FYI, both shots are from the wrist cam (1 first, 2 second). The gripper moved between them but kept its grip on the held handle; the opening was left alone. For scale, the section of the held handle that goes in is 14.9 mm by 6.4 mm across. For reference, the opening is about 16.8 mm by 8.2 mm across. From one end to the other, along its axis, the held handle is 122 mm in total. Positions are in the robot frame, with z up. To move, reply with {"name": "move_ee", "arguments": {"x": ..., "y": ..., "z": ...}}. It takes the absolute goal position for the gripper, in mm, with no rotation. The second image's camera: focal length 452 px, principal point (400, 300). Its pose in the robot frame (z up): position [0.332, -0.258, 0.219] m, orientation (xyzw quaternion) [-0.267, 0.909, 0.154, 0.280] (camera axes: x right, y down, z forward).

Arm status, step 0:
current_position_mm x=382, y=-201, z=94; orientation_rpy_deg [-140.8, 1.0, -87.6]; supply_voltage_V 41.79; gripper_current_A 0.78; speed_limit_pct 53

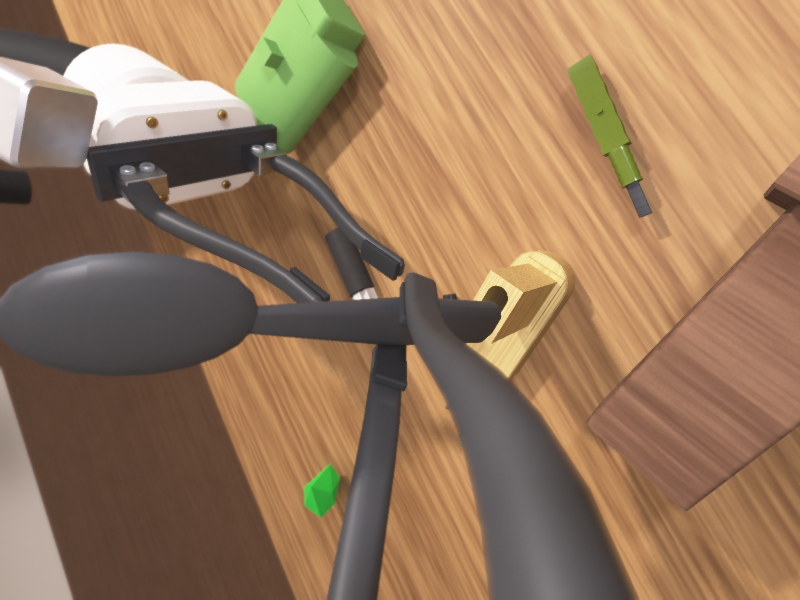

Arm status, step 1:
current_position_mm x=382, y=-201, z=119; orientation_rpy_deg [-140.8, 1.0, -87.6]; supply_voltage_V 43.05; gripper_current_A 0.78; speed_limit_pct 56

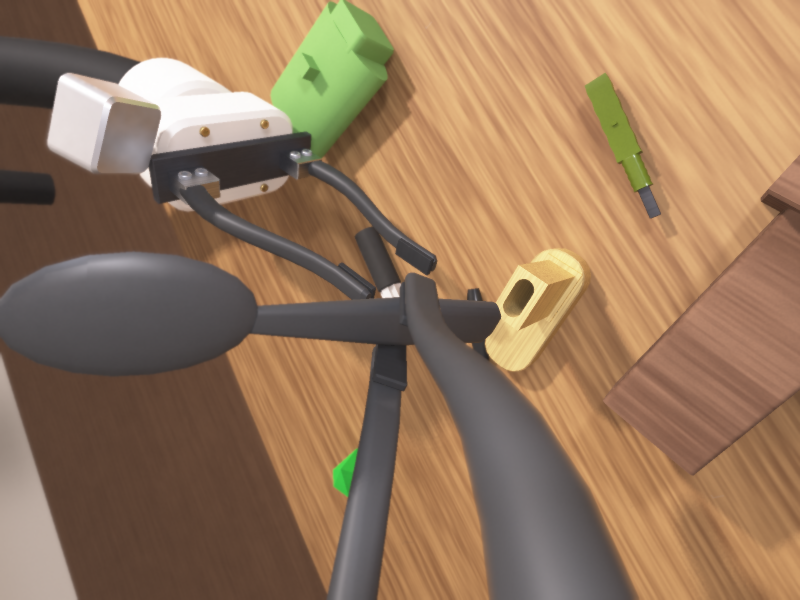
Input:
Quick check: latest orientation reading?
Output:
[-140.8, 1.0, -87.6]
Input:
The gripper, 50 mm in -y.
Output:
{"name": "move_ee", "arguments": {"x": 382, "y": -251, "z": 119}}
